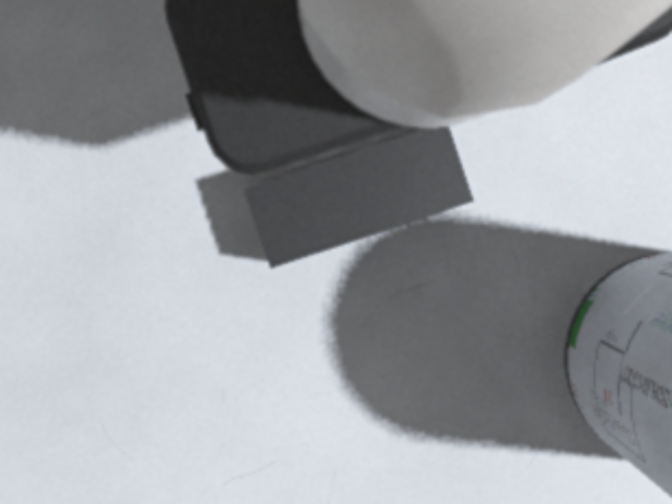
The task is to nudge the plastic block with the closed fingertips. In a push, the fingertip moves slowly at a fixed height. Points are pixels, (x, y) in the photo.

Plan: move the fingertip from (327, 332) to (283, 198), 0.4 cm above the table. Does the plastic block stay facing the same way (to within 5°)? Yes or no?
No
